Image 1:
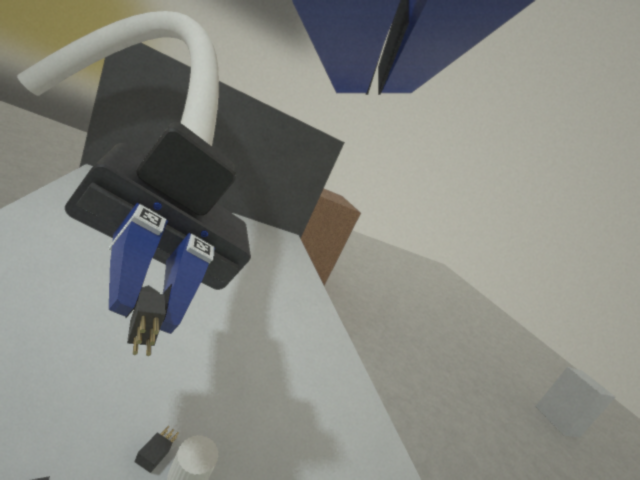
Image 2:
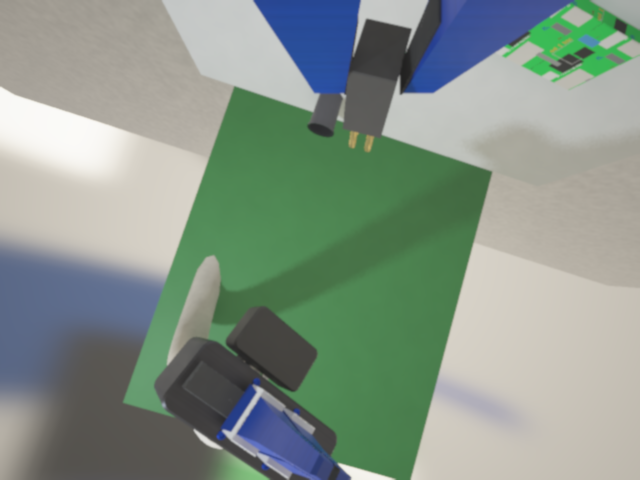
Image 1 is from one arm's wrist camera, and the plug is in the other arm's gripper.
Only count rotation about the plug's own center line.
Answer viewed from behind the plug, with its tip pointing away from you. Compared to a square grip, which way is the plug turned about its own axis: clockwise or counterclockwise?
clockwise

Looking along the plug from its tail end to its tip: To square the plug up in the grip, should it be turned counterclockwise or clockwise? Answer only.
counterclockwise

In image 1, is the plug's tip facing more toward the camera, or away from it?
toward
